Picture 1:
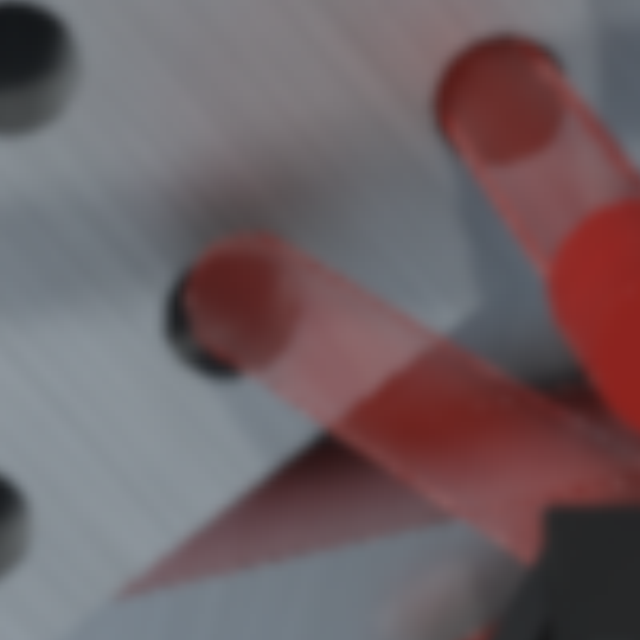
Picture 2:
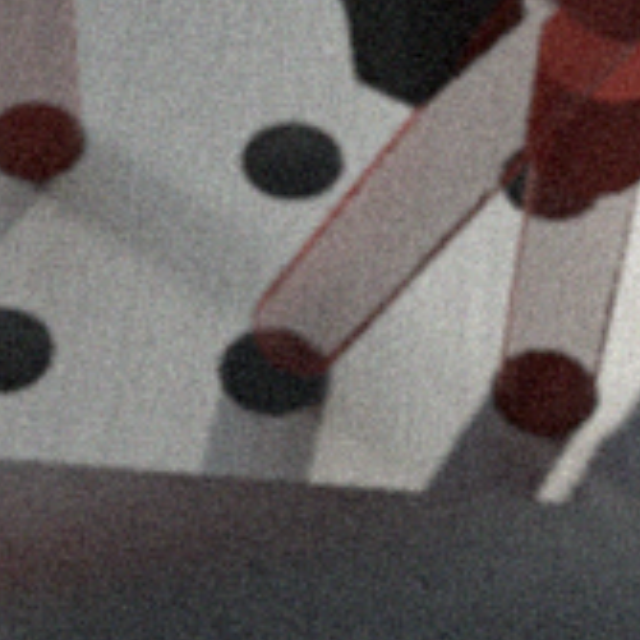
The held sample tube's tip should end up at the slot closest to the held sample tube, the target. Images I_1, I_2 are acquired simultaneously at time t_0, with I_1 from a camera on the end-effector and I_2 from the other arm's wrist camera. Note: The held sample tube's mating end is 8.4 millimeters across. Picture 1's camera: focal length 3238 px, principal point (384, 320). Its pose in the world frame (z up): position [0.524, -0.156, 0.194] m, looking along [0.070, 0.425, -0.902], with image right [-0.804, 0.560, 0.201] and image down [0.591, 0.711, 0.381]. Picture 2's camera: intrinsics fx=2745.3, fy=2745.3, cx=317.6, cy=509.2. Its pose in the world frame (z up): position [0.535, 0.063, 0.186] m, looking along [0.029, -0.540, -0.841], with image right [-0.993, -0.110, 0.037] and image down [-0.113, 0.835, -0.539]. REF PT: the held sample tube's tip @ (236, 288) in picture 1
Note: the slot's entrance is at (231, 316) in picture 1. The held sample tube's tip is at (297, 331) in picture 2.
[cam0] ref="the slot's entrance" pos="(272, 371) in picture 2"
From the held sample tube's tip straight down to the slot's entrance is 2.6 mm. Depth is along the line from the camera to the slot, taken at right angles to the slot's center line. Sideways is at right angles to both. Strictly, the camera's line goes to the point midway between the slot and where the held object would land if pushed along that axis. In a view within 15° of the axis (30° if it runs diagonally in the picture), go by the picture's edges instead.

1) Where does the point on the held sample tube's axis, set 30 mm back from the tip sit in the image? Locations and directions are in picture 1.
(502, 457)
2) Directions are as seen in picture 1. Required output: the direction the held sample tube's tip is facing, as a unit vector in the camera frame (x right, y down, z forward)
[-0.55, -0.34, 0.76]
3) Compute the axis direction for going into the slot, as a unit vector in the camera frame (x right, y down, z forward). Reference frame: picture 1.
[-0.20, -0.38, 0.90]
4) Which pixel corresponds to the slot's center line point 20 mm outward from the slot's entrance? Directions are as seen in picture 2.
(278, 222)
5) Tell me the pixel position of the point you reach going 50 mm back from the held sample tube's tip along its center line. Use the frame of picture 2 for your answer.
(520, 78)
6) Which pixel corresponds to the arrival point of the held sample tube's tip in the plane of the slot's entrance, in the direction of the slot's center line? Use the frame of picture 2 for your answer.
(296, 349)
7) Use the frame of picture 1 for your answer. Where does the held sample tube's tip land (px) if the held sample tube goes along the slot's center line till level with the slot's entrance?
(230, 273)
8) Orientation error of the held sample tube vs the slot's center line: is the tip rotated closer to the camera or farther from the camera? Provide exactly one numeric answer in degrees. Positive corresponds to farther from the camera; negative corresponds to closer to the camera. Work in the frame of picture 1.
-9
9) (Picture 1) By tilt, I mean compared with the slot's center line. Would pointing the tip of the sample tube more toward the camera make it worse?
Yes
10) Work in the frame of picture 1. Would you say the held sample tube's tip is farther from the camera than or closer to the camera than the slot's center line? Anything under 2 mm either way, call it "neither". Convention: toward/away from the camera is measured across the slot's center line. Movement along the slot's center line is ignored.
Closer
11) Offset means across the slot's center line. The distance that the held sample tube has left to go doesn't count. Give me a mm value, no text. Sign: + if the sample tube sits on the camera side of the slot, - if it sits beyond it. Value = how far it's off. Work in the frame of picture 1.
2.9
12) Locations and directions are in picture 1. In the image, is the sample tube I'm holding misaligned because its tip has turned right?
No
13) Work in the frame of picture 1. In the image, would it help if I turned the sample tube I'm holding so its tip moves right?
Yes
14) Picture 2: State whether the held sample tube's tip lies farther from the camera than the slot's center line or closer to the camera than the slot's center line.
Farther
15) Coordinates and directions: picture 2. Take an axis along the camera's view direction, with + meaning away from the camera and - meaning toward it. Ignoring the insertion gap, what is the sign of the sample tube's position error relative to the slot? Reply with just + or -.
+
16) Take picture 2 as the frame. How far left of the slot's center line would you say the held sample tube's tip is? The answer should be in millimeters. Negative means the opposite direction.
-1.9
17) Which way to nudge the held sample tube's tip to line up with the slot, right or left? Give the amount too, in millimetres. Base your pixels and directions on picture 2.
Left, 1.9 mm
